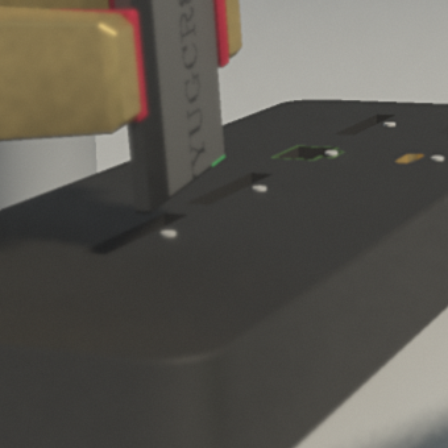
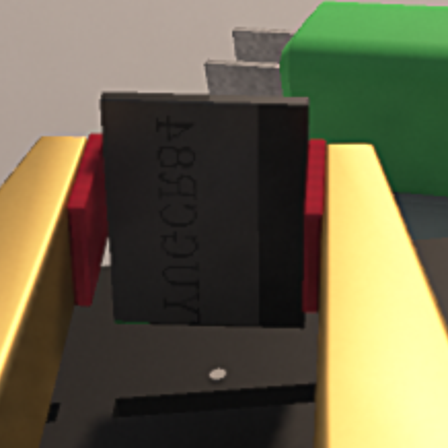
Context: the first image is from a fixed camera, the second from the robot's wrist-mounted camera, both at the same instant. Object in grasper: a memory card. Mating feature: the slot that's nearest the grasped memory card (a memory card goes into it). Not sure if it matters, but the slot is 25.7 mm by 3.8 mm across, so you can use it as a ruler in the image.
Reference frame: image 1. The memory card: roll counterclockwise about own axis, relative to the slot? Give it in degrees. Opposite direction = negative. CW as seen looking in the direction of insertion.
0
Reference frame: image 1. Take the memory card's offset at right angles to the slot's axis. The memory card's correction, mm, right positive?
-6.3 mm
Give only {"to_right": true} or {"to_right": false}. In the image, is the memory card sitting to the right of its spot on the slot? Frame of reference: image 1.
{"to_right": true}
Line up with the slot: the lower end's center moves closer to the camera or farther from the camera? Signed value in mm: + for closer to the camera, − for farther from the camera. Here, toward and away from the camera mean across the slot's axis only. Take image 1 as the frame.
-2.9
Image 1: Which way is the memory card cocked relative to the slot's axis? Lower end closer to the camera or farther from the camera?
Farther
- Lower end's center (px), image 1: (182, 184)
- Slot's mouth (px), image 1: (136, 232)
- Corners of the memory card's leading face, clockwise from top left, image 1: (135, 213), (210, 157), (224, 158), (150, 214)
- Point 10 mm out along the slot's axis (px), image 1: (134, 159)
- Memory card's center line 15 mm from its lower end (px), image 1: (172, 73)
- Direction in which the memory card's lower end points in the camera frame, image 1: [0.09, 0.91, 0.40]
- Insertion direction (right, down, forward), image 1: [0.03, 0.96, 0.30]
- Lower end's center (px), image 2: (210, 322)
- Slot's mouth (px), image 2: (215, 400)
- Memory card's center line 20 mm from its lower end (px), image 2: (207, 186)
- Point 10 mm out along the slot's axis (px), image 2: (202, 335)
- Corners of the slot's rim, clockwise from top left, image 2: (115, 398), (318, 382), (317, 402), (111, 418)
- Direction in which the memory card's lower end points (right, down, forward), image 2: [-0.02, 0.85, 0.52]
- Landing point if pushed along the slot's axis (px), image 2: (218, 365)
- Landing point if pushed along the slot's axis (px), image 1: (183, 236)
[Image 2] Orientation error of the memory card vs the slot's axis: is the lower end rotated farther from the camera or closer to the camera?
Farther
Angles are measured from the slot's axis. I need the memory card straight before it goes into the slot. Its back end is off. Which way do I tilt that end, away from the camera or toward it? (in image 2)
Away from the camera.
